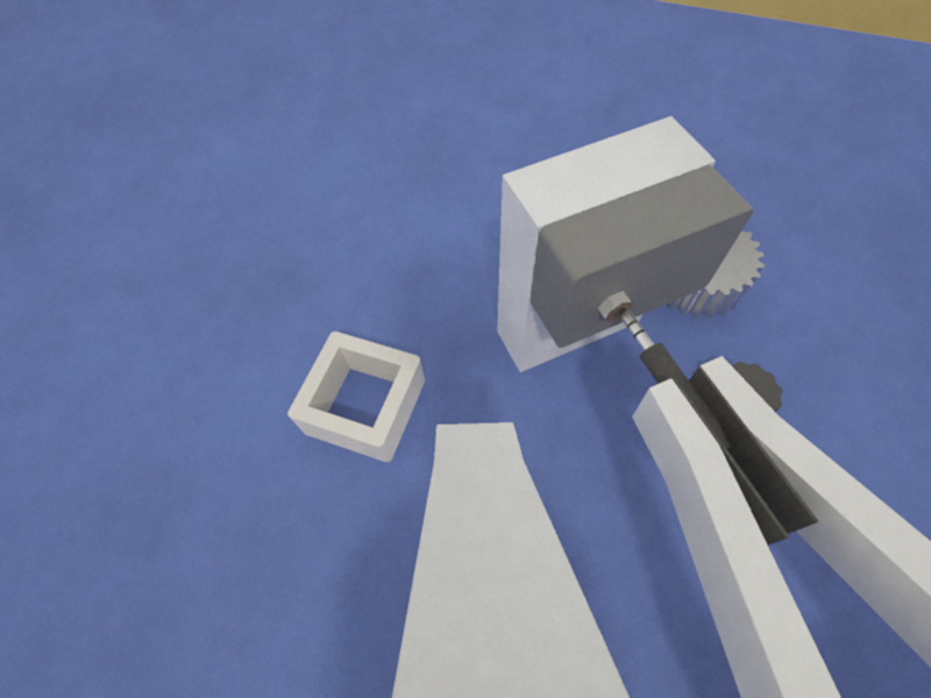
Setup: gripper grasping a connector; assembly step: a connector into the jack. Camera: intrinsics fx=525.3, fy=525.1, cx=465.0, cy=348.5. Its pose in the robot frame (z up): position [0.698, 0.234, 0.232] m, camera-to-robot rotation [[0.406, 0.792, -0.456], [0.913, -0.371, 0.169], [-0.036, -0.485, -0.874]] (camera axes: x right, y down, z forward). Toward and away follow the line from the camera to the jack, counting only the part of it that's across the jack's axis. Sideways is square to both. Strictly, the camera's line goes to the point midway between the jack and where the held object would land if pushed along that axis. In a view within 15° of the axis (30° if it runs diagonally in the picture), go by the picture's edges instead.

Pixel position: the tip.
(624, 312)
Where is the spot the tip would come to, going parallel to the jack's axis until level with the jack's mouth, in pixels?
(623, 312)
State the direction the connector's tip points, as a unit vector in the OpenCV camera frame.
[-0.40, -0.79, 0.46]
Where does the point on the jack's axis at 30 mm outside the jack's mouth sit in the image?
(680, 397)
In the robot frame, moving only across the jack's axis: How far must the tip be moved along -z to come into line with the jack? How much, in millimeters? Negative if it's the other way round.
-1.4
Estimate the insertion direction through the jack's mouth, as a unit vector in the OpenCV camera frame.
[-0.41, -0.79, 0.46]
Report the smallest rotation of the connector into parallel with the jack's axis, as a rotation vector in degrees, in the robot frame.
[0, 0, 1]
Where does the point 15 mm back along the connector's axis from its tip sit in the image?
(652, 353)
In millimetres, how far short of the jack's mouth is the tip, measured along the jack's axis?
0.2 mm
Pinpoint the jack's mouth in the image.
(619, 311)
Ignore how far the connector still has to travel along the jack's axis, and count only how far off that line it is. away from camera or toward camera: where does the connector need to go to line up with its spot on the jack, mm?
toward camera, 2.2 mm
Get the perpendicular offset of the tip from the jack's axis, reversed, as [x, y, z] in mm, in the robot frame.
[0.0, -1.9, 1.4]
